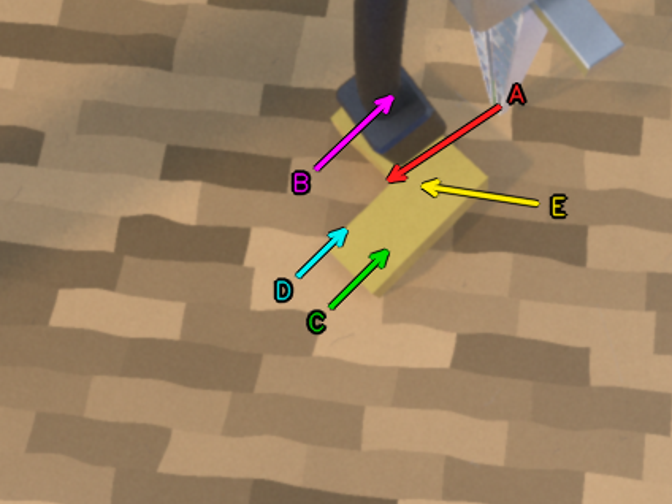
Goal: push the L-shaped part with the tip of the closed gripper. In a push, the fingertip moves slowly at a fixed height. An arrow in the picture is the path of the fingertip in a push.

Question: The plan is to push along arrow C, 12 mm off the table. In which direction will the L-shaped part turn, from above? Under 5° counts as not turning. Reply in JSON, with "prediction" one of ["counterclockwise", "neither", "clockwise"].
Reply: {"prediction": "counterclockwise"}
